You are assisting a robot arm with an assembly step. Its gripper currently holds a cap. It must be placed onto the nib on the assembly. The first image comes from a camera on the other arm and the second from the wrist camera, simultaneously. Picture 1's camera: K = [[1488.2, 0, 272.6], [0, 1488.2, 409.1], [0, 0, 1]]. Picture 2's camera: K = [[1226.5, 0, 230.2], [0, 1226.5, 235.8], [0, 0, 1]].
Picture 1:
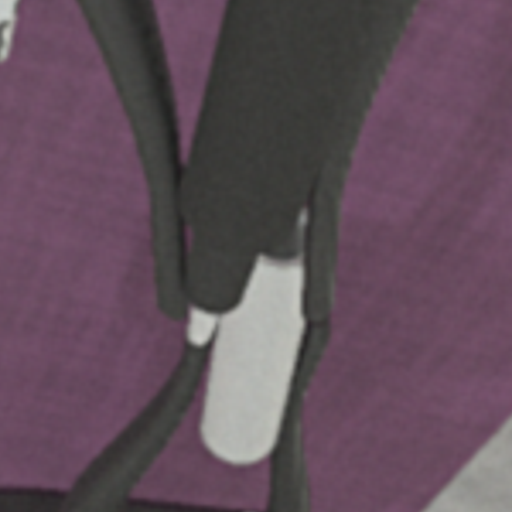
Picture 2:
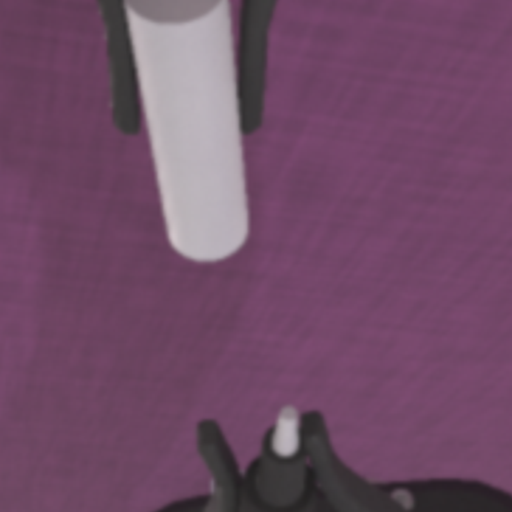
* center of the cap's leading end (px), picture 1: (278, 233)
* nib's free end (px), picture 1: (198, 335)
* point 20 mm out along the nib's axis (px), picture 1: (170, 425)
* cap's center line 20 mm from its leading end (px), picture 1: (259, 328)
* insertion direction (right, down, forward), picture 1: [0.20, -0.48, -0.85]
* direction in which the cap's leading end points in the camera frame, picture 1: [0.12, -0.52, -0.84]
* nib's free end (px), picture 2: (288, 413)
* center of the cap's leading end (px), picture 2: (208, 227)
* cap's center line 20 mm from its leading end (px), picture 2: (195, 137)
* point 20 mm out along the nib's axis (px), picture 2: (299, 335)
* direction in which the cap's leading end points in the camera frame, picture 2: [0.06, 0.54, 0.84]
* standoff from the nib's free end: 11 mm
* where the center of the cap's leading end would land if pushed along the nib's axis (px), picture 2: (207, 272)
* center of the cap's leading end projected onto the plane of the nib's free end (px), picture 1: (298, 177)

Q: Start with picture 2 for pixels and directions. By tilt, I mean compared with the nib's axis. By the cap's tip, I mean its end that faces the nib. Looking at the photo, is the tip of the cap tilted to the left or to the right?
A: To the right.

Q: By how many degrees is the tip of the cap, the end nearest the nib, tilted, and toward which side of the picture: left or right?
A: 5° to the right

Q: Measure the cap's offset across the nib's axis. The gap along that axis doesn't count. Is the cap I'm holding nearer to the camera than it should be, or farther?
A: It's farther than it should be.

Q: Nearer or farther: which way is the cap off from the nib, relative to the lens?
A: Farther

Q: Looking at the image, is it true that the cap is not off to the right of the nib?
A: Yes

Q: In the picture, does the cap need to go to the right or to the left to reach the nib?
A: It needs to go to the right.

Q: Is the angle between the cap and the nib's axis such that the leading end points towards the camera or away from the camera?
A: away

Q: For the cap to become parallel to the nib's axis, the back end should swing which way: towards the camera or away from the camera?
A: away
